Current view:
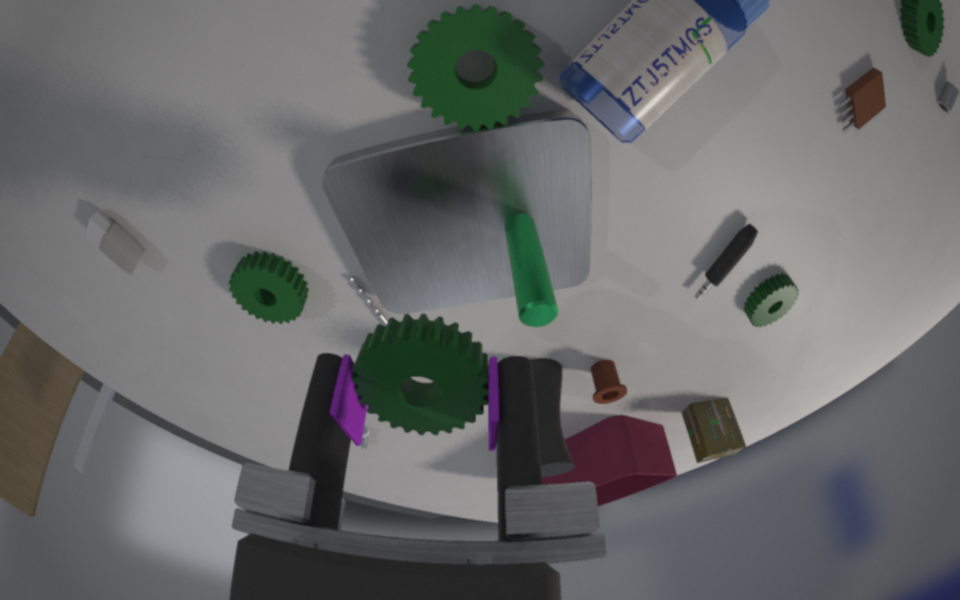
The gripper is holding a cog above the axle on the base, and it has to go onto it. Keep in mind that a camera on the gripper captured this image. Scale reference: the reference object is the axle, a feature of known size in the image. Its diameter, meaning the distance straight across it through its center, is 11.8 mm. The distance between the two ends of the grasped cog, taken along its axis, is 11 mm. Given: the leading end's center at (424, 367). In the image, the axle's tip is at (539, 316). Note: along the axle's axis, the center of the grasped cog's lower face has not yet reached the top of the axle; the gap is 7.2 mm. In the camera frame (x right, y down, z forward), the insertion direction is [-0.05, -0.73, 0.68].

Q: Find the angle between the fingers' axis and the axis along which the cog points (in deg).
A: 15.9°
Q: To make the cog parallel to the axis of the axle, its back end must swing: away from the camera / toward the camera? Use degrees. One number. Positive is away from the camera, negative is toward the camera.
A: 15.5
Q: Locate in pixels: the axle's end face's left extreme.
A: (521, 317)
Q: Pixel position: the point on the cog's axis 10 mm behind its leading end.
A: (419, 391)
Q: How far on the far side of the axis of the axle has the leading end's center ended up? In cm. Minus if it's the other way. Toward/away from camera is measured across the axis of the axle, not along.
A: 1.2
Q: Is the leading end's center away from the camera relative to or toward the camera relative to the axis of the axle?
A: away
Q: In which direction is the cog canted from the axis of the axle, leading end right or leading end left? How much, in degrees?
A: right, 2.5°
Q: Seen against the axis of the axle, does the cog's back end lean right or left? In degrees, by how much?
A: left, 2.5°
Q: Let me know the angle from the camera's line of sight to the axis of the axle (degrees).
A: 50.8°
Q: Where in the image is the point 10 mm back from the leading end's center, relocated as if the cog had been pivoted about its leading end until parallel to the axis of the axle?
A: (422, 397)
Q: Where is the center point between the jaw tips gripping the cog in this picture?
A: (423, 377)
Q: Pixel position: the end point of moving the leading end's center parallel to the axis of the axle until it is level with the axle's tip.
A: (425, 348)
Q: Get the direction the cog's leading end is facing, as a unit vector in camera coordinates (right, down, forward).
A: [0.01, -0.52, 0.85]
